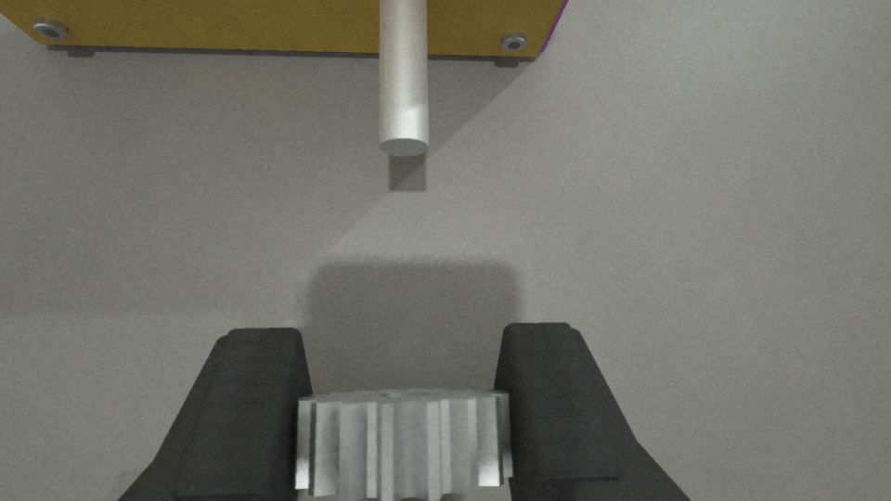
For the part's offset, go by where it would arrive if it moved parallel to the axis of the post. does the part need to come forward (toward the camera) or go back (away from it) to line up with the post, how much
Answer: forward, 1.3 mm
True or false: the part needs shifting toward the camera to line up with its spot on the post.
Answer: True
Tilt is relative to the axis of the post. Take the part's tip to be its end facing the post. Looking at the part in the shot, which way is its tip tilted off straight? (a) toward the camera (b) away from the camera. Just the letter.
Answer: b
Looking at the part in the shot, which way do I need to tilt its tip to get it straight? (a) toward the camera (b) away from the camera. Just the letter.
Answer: a
